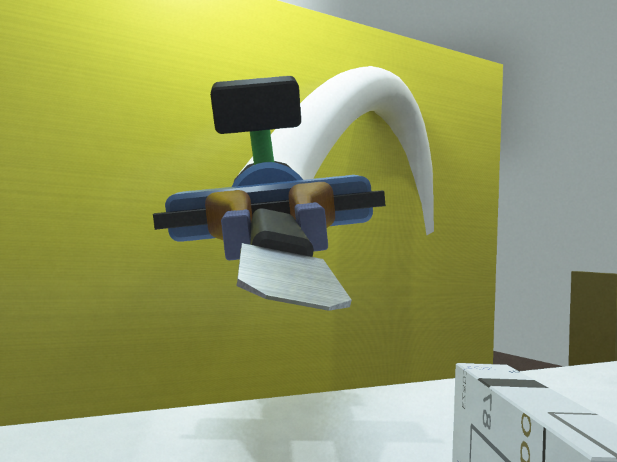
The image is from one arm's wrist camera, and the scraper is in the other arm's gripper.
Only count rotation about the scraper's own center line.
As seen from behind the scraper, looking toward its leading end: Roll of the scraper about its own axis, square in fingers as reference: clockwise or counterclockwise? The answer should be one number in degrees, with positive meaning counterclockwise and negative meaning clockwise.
17
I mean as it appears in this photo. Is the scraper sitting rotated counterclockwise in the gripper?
no
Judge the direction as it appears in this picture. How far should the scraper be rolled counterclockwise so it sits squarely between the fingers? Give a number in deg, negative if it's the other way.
17
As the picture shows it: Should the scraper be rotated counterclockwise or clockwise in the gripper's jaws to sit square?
counterclockwise
